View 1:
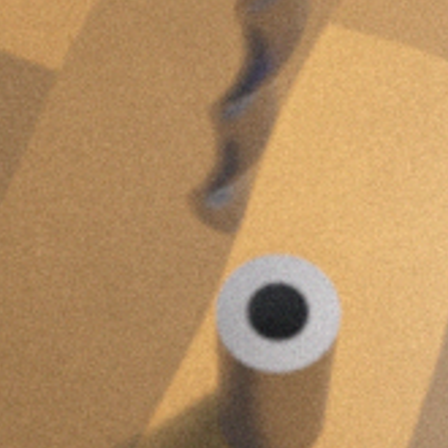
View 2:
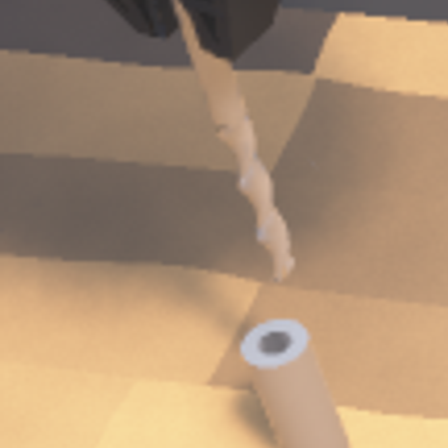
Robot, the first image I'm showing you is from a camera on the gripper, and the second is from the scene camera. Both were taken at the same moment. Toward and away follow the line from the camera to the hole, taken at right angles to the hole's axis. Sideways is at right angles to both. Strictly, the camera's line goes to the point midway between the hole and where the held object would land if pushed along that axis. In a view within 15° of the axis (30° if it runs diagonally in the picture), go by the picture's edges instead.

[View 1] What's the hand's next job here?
Swing the grasped part's back end 9° left and 4° to the near side, pivoting on its bottom. Shift the grasped part 5.1 mm right and 3.8 mm to the near side. Then push it straight in.

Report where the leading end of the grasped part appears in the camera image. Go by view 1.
(212, 214)

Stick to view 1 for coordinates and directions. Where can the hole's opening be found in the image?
(277, 311)

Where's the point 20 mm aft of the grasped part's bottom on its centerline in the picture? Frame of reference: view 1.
(256, 61)

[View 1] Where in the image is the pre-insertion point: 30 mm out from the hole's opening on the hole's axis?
(288, 125)

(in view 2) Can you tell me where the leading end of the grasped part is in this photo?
(283, 269)

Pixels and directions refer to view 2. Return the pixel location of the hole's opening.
(274, 343)

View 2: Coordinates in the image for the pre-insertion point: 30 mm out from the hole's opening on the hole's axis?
(216, 197)

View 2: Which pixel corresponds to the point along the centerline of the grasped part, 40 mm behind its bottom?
(223, 97)

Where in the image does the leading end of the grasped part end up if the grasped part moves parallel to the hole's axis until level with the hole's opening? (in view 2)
(301, 315)

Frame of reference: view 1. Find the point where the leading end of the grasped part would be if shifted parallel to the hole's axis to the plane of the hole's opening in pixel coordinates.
(214, 267)

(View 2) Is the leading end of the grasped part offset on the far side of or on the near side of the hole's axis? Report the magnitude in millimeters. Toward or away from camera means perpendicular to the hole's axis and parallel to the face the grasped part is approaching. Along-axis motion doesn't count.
Far side, 3.9 mm

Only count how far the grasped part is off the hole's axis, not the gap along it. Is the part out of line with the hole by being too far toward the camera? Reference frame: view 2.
No
